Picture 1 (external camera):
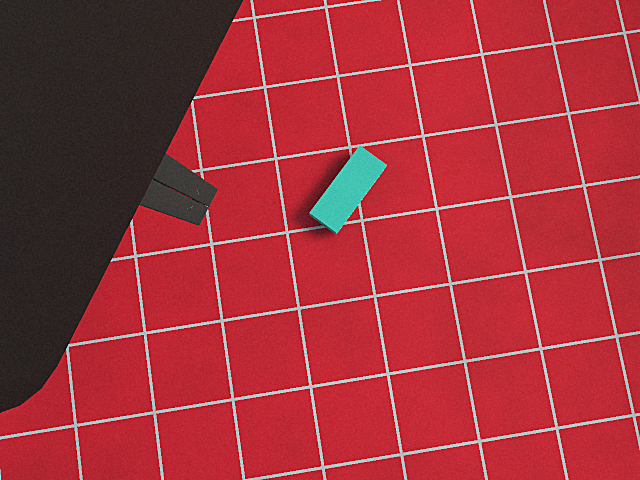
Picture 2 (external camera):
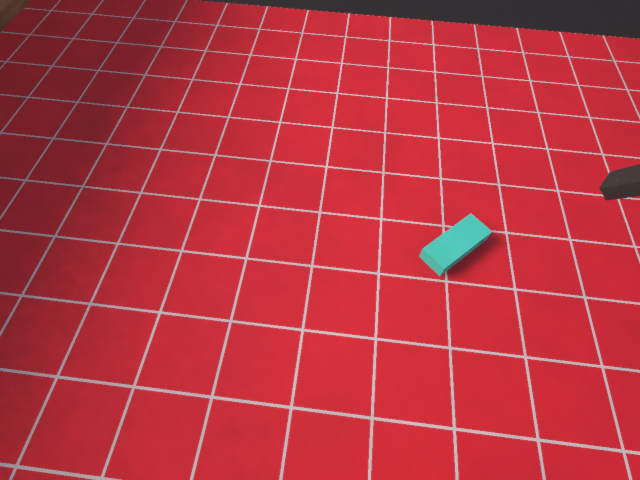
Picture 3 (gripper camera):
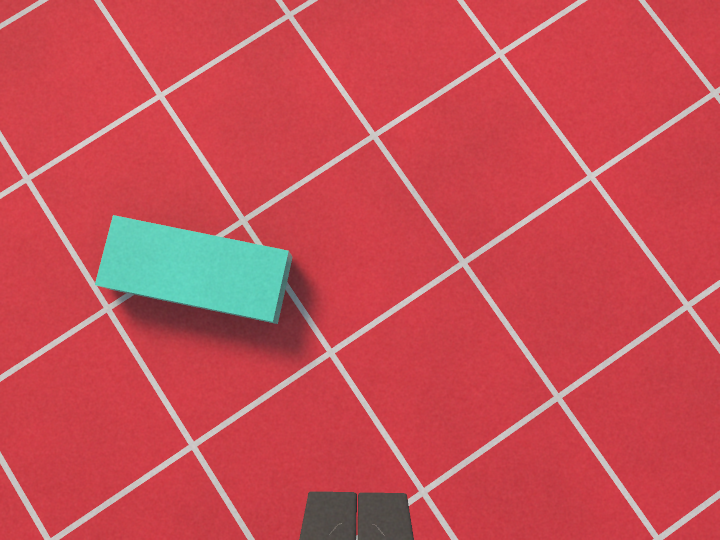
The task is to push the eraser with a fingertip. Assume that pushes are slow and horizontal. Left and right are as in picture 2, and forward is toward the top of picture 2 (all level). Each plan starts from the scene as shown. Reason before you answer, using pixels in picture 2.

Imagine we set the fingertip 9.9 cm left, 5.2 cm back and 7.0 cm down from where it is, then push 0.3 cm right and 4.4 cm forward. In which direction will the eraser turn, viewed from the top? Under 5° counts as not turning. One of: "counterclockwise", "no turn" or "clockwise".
Center of mass: (455, 243)
Path: (430, 307) to (425, 252)
Looking along the push, its line passes 2.3 cm left of the center of mass.
Pushing on the left turns it clockwise.
Answer: clockwise

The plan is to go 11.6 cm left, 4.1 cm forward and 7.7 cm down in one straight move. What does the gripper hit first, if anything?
Path of the gripper's tip: (608, 185) to (391, 205)
Height above the table: 7.4 cm to -0.3 cm
After 13.4 cm, a finger hits the table at (400, 215).
Answer: The table

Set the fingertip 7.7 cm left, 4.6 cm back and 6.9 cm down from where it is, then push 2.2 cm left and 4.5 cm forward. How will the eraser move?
Center of mass: (455, 243)
Path: (461, 300) to (420, 244)
Looking along the push, its line passes 2.4 cm left of the center of mass.
Pushing on the left turns it clockwise.
Answer: It slides, and turns clockwise by about 50° (seen from above).
